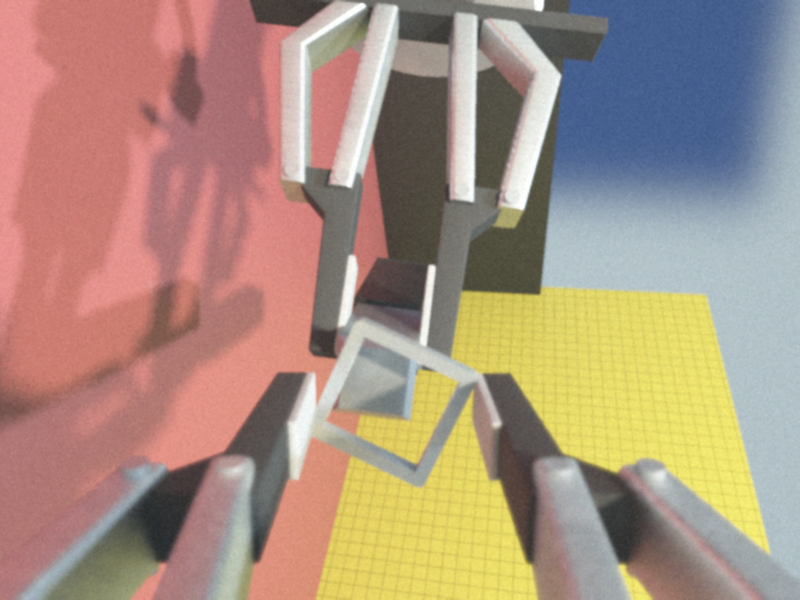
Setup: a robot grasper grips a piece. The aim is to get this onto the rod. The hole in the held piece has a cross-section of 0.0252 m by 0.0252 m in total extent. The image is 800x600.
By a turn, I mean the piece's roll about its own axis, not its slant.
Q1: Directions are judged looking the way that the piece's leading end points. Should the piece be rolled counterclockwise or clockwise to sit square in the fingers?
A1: Counterclockwise

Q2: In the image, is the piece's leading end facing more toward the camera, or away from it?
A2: Away

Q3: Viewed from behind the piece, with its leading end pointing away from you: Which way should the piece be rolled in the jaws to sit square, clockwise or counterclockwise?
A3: Counterclockwise
